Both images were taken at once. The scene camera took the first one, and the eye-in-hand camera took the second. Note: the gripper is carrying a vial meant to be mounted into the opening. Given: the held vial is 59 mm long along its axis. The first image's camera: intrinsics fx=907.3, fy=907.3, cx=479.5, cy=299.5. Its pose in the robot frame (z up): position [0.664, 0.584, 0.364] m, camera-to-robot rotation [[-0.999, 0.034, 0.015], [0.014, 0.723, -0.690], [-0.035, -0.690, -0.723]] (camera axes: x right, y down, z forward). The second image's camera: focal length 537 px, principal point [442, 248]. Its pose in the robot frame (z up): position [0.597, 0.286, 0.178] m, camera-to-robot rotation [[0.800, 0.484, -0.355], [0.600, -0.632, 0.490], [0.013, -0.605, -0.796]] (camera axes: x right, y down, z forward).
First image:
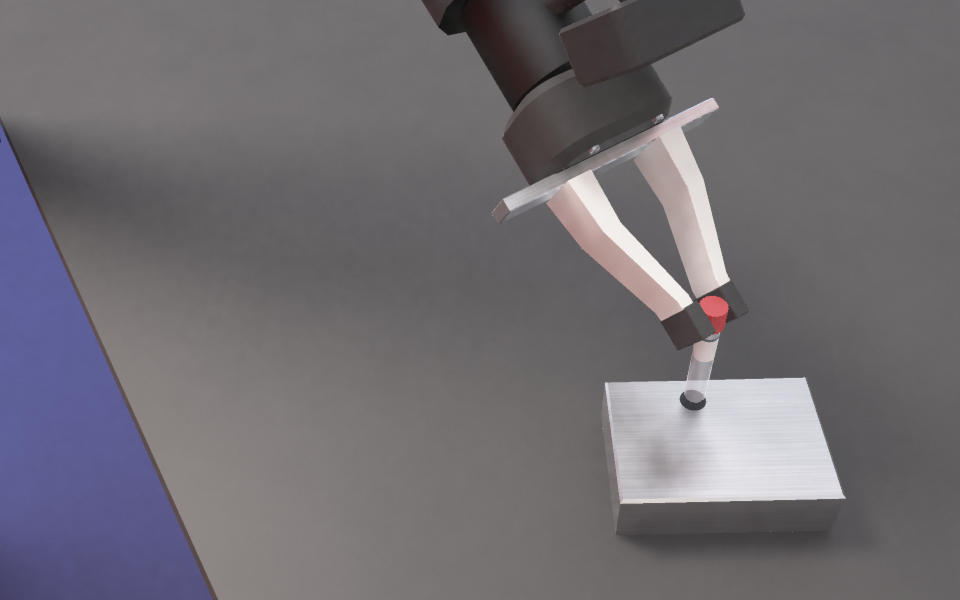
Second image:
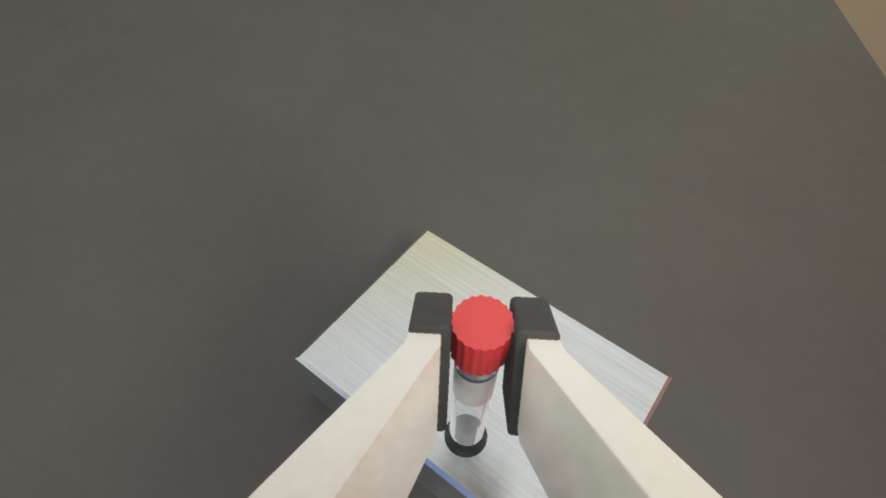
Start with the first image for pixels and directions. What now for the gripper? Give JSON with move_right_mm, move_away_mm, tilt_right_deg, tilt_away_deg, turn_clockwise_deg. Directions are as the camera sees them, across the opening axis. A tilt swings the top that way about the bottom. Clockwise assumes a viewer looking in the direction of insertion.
{"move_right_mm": -0.2, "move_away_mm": 0.2, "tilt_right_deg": 0, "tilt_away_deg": 0, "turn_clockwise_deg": 0}
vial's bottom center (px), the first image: [694, 394]
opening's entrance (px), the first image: [692, 400]
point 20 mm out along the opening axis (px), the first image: [699, 372]
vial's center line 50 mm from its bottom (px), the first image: [710, 321]
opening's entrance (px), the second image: [465, 435]
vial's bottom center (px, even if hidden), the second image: [466, 429]
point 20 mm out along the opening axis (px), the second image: [469, 409]
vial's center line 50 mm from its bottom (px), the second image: [479, 344]
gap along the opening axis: 4.1 mm
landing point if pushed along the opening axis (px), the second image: [465, 434]
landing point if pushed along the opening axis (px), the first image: [693, 400]
